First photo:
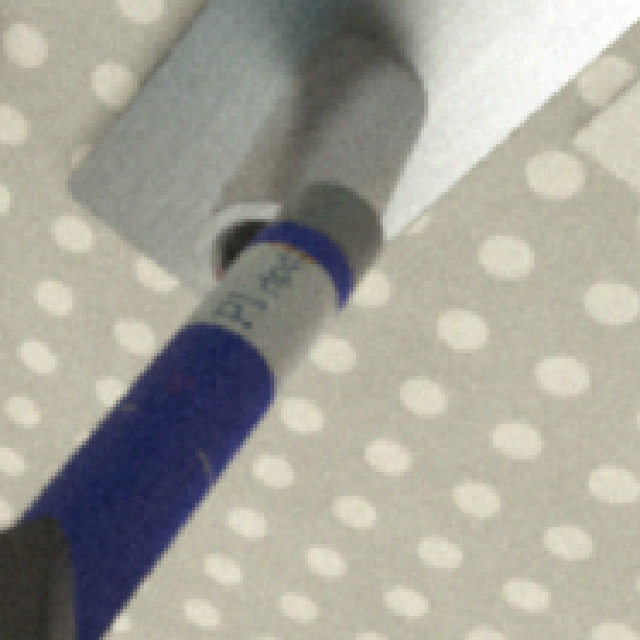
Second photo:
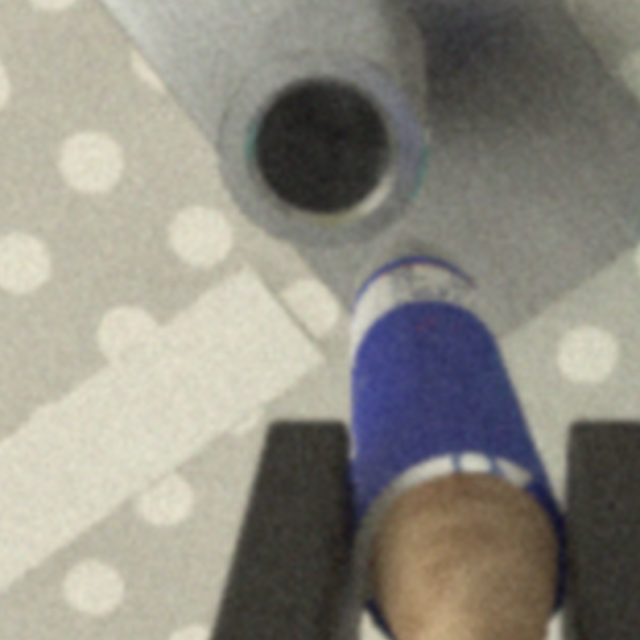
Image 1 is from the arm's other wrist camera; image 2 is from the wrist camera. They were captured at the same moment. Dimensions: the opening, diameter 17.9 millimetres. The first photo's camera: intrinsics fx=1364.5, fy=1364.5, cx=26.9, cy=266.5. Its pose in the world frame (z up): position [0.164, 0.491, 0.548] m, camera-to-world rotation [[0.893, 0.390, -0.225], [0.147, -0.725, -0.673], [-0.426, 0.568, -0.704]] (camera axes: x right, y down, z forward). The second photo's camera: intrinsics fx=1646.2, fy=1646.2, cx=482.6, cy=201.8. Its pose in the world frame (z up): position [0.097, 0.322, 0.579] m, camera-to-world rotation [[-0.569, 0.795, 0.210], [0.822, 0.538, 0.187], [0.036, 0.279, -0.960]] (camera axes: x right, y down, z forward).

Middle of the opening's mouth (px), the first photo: (268,269)
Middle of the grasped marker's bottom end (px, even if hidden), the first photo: (336,224)
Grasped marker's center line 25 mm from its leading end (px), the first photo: (264,316)
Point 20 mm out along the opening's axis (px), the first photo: (230,341)
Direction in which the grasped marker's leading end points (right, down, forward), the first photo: [0.55, -0.54, 0.64]
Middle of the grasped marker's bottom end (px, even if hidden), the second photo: (413,300)
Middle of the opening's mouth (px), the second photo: (322,152)
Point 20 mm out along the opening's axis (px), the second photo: (312,194)
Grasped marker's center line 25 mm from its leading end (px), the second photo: (422,344)
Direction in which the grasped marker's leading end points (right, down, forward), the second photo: [-0.08, -0.14, 0.99]
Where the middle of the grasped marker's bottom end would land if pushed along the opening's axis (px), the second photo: (414,280)
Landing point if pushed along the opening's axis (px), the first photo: (349,197)
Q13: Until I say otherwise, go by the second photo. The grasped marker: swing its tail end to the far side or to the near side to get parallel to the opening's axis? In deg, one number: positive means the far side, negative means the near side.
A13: 8.1
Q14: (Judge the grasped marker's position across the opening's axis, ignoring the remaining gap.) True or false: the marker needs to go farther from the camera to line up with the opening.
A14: False
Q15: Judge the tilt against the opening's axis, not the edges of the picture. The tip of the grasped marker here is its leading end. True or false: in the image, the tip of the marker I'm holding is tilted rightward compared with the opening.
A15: False
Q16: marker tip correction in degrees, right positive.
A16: 1.6
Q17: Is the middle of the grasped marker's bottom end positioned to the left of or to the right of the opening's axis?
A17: Right
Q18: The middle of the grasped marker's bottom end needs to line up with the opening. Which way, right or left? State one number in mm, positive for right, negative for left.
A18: -13.9
